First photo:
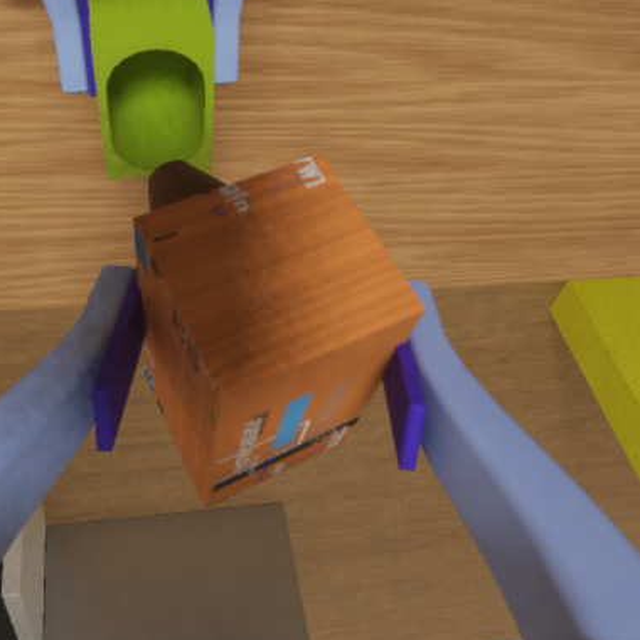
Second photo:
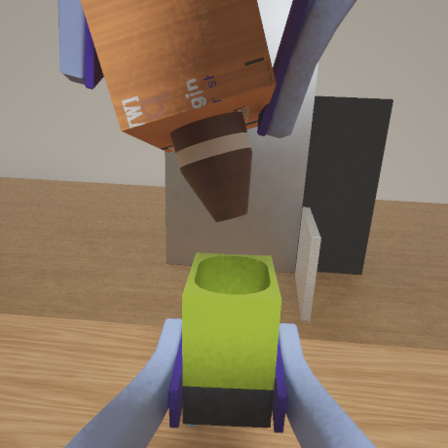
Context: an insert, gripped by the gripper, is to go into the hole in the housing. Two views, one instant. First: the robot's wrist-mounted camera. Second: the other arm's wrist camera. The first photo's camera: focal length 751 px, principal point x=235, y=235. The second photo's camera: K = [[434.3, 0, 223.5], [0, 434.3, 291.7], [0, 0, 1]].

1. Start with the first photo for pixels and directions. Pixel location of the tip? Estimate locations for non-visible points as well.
x=169, y=184

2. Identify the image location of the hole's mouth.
x=157, y=114

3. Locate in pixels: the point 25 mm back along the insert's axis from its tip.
x=223, y=287

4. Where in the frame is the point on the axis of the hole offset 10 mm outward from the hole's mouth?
x=161, y=148

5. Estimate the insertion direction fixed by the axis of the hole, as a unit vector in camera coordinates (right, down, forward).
[-0.15, -0.76, 0.63]

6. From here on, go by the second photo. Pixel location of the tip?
x=231, y=216

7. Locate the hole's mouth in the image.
x=232, y=272

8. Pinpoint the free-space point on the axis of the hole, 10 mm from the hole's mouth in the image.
x=234, y=235

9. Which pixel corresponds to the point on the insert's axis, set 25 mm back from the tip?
x=206, y=120

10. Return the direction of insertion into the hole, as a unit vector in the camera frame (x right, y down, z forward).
[-0.03, 0.93, 0.36]

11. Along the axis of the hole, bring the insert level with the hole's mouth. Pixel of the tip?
x=229, y=265

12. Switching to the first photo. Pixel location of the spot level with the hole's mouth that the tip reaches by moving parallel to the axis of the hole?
x=162, y=137

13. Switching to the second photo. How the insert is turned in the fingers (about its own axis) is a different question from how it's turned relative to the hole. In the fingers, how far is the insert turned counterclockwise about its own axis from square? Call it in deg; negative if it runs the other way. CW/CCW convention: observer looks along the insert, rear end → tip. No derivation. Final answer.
-5

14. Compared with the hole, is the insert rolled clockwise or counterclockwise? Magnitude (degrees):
1° counterclockwise

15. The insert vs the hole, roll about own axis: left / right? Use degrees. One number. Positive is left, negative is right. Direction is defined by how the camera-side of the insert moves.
-1

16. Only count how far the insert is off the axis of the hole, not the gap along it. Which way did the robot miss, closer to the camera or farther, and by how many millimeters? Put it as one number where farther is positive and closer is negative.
+6 mm

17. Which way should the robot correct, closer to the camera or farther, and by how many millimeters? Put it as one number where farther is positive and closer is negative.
-6 mm

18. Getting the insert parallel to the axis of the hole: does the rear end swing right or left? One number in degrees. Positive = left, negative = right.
-17

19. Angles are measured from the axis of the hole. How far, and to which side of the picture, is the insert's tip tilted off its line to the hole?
17° to the right

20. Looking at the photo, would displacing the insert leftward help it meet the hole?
No

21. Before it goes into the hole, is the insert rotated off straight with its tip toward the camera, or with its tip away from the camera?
It's rotated with its tip toward the camera.

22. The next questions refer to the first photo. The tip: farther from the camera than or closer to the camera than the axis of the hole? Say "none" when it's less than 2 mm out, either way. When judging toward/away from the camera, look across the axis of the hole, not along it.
Farther

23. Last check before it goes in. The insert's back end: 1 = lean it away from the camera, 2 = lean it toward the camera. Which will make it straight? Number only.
2
